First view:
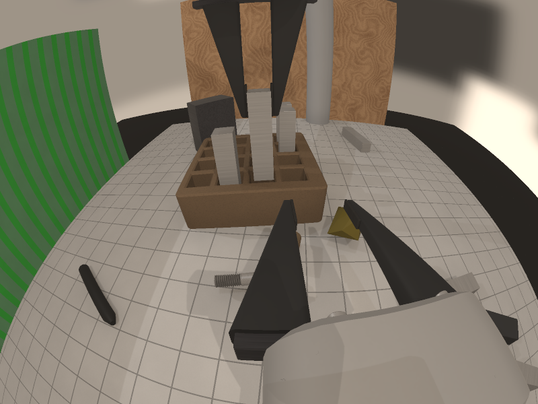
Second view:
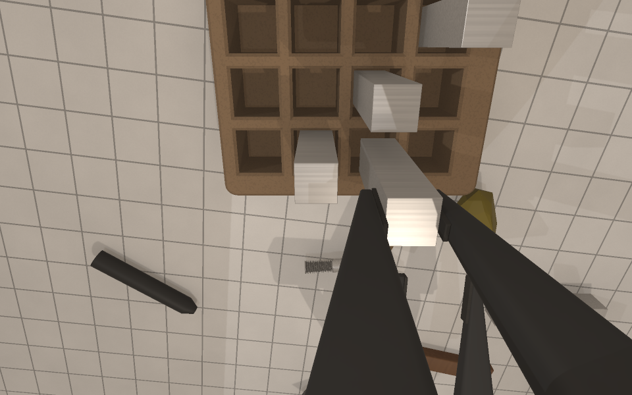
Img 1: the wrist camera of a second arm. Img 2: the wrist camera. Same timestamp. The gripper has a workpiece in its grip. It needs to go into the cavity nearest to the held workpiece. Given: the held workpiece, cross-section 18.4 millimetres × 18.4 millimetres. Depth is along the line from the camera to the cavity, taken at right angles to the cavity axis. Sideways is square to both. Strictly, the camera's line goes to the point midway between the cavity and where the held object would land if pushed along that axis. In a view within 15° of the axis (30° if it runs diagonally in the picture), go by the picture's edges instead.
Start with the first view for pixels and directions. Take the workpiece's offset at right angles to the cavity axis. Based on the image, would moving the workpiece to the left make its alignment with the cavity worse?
No

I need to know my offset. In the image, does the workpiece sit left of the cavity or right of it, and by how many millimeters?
Right of it, 2 mm

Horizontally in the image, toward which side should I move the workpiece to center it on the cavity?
The left.

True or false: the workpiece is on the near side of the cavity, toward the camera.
True
